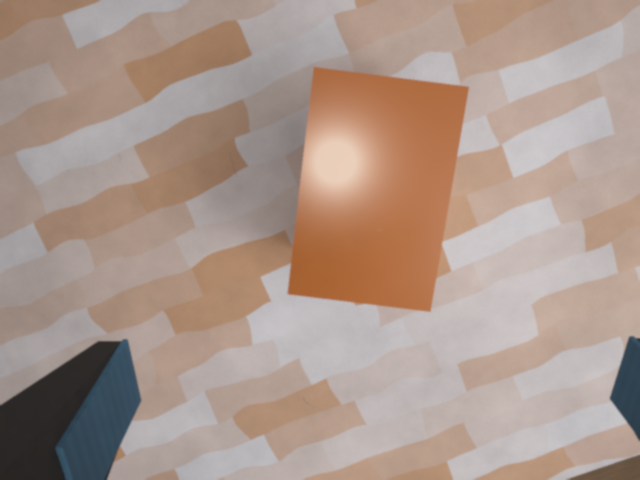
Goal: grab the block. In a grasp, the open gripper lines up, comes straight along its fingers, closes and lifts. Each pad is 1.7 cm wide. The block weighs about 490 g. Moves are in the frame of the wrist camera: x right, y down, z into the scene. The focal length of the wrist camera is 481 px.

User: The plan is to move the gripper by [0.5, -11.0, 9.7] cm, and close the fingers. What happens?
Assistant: It slips out as the fingers close.

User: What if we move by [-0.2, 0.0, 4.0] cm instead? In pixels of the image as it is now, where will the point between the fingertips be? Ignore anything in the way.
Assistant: [352, 332]

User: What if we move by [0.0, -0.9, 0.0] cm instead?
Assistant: [375, 326]

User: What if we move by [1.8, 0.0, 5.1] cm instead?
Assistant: [412, 325]

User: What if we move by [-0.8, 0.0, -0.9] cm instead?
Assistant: [336, 381]
